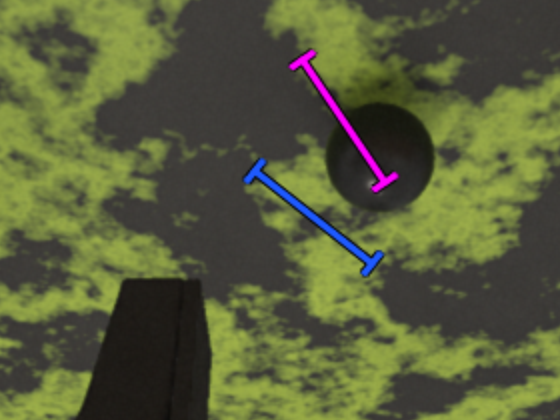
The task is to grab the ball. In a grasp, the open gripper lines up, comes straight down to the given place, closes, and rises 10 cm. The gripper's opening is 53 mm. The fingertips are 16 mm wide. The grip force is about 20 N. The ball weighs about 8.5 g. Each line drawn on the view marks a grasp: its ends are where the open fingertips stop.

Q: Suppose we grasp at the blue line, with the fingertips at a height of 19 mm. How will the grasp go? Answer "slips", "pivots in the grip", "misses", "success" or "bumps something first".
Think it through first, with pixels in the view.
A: Open fingertips: (254, 171) and (372, 263)
Way in: clear.
Between the pads: nothing. They close 4 mm to the side of it.
Answer: misses
